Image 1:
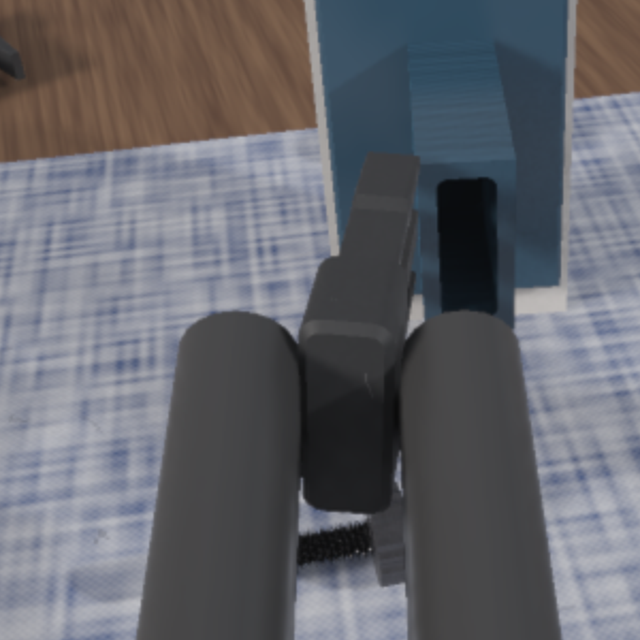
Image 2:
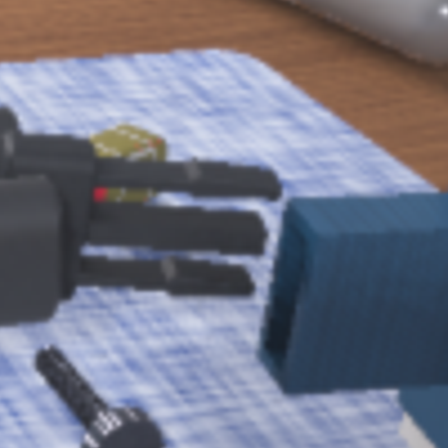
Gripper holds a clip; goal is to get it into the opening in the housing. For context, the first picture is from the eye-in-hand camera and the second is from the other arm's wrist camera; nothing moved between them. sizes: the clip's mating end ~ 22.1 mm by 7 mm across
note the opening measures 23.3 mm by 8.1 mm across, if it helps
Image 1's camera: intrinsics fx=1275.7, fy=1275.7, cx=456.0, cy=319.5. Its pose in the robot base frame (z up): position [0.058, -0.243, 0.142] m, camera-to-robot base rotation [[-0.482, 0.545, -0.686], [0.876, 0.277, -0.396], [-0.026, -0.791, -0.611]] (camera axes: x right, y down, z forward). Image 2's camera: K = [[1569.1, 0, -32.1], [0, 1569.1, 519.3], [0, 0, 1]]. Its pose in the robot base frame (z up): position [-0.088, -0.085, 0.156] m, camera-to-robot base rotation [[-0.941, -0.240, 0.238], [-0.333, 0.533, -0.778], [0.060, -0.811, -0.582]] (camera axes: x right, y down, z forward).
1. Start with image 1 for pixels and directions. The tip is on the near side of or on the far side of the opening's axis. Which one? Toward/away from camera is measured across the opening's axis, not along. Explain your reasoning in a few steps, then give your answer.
Image 1: tip at (391, 220), opening at (468, 251)
Image 2: tip at (262, 234), opening at (285, 298)
Let g be the gap along the axis, d the offset away from image 1's camera, and s the offset to the right in image 1
s ≈ -10.0 mm
In image 1 it looks -5.3 mm out along the axis: 0.57 g + 0.82 d + 0.04 s = -5.3
In image 2 it looks 3.3 mm out along the axis: 0.91 g + 0.19 d - 0.36 s = 3.3
Solving: g = 1.1 mm, d = -6.7 mm
Answer: Near side

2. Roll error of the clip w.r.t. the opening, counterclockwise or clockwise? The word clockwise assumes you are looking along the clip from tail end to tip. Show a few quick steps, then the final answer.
Across its tip, its midline runs from (366, 218) to (417, 222)
Matched to the opening, that would run from (366, 220) to (417, 220)
So it's rolled about 4° clockwise
Answer: Clockwise

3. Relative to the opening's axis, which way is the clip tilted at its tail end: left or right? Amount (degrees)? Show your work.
Tip at (391, 220)
30 mm back along its center line: (362, 351)
If it were straight, that would be at (397, 363)
The difference has a component of 33.5 px left
At about 8.73 px/mm, that's 33.5 / 8.73 = 3.8 mm
Its tail end leans asin(3.8 / 30) = 7° that way, so its tip points right
Answer: Left, 7°
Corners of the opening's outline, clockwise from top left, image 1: (435, 179), (497, 176), (498, 316), (441, 319)
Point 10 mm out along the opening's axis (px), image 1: (473, 294)
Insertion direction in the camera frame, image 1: [-0.06, -0.61, 0.79]
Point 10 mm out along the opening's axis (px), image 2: (226, 301)
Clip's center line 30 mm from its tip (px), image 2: (80, 221)
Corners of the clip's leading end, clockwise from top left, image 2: (272, 167), (283, 188), (252, 298), (243, 276)
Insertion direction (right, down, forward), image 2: [0.97, -0.08, 0.21]
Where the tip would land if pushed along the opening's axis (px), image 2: (268, 233)
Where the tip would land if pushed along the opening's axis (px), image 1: (391, 216)
